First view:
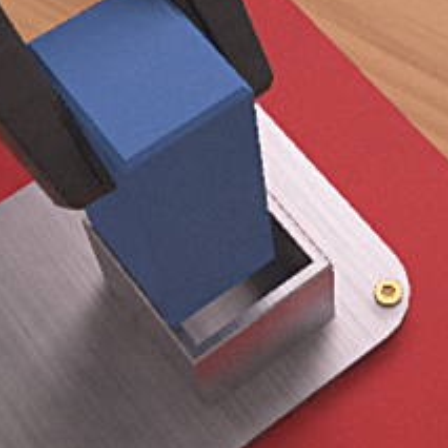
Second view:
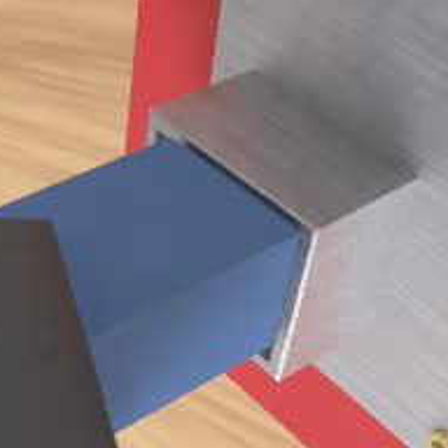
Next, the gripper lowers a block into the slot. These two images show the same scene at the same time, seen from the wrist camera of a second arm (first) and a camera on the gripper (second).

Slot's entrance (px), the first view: (206, 241)
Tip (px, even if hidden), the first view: (181, 241)
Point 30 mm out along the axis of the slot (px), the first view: (182, 133)
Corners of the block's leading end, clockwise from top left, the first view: (97, 223), (186, 165), (266, 259), (175, 323)
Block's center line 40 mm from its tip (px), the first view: (141, 89)
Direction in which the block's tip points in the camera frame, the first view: [-0.02, 0.52, 0.85]
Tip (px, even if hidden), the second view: (227, 237)
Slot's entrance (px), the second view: (213, 245)
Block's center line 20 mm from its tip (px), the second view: (103, 298)
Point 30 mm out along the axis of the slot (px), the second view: (21, 339)
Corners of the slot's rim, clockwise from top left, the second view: (156, 128), (301, 235), (269, 363), (141, 254)
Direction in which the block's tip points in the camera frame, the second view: [0.83, -0.39, 0.39]
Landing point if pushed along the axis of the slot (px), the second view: (229, 237)
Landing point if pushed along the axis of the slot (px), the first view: (181, 241)
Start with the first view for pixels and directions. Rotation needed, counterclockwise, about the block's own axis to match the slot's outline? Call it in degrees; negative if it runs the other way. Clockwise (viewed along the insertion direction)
0
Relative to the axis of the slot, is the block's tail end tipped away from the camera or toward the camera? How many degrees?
0°
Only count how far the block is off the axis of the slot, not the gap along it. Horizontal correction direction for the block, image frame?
right
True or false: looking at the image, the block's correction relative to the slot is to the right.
True
